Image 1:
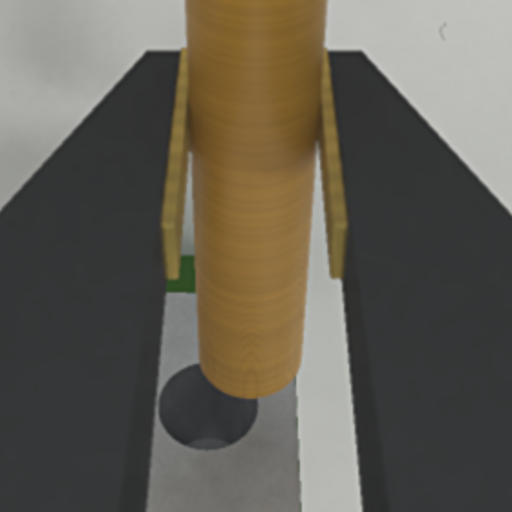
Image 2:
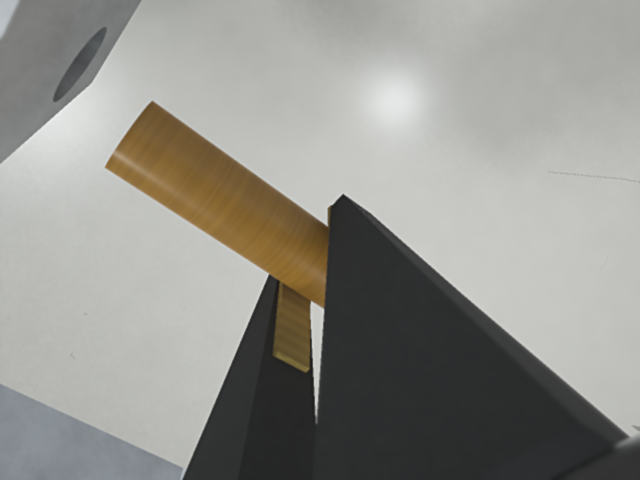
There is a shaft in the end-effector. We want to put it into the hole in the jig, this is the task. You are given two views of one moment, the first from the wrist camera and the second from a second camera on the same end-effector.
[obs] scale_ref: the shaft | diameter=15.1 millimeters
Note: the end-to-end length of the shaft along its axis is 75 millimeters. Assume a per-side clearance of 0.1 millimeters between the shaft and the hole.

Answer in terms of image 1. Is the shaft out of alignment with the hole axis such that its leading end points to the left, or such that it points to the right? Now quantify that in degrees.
1° right

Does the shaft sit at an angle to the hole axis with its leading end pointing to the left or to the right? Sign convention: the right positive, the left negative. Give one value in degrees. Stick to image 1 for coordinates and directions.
1

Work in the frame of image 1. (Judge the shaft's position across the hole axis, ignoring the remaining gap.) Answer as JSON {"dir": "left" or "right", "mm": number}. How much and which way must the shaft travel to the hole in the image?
{"dir": "left", "mm": 6.1}

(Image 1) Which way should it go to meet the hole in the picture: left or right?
Left

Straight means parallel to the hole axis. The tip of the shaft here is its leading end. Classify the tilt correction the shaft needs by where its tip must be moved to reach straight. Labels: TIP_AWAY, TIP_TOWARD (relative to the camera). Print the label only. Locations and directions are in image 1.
TIP_TOWARD

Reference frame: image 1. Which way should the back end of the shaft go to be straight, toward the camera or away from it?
Away from the camera, by 2°.

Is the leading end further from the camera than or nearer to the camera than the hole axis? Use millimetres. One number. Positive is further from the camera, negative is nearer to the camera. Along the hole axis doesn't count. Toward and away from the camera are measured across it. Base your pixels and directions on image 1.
0.3
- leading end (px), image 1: (250,352)
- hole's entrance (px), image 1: (208,404)
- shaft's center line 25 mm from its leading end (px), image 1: (252,234)
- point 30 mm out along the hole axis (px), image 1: (208,268)
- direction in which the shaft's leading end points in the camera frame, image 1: [-0.01, 0.80, 0.61]
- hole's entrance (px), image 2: (80,64)
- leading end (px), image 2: (128,134)
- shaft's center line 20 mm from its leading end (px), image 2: (220,196)
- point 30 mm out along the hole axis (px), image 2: (228,169)
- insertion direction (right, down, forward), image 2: [-0.76, -0.53, -0.37]
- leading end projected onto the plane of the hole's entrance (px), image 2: (65,91)
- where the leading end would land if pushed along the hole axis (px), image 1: (248,403)
